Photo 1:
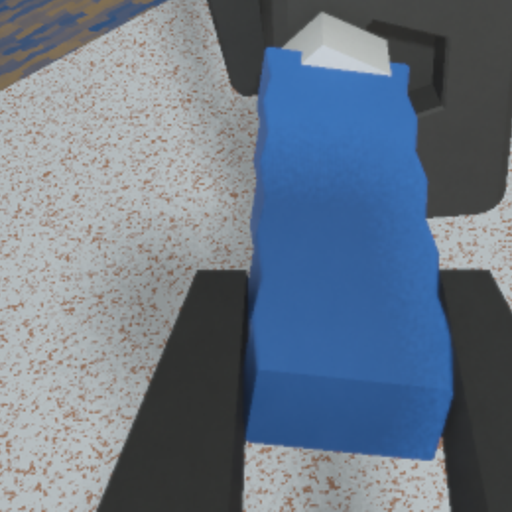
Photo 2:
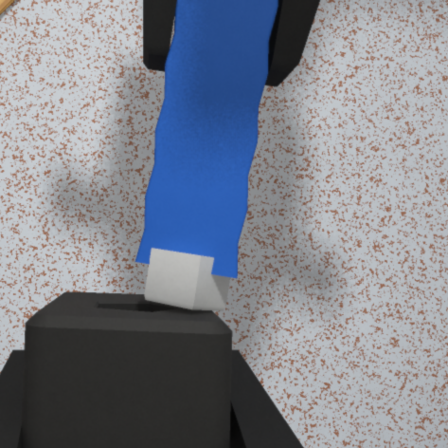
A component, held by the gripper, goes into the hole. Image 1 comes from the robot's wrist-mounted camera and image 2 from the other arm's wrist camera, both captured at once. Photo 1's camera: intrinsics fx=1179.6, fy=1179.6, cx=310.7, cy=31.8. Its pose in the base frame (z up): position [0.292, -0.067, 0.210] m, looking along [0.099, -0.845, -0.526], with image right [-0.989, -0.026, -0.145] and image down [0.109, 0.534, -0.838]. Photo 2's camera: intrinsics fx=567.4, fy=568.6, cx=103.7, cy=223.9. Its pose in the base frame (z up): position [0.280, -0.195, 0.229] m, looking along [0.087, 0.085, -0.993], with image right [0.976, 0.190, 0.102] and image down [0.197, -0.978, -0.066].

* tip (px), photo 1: (331, 62)
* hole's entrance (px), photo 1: (391, 77)
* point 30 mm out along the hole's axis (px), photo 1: (441, 209)
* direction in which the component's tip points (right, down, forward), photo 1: [-0.01, -0.48, 0.88]
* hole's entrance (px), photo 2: (135, 305)
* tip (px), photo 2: (181, 303)
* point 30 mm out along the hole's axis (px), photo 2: (140, 152)
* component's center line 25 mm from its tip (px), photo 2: (201, 172)
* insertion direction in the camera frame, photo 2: [-0.03, 1.00, -0.03]
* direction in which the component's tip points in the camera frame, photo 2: [-0.15, 0.99, -0.02]
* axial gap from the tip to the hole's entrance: 1.1 mm
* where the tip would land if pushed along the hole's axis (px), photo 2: (181, 309)
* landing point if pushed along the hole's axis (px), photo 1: (330, 58)

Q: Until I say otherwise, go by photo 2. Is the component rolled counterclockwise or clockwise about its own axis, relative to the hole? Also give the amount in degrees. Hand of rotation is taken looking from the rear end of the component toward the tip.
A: 8 deg clockwise

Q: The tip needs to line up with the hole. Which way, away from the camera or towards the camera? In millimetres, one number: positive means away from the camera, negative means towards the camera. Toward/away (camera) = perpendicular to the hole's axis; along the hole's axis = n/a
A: 3.2

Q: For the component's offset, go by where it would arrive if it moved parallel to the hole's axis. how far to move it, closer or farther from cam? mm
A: farther, 3.2 mm
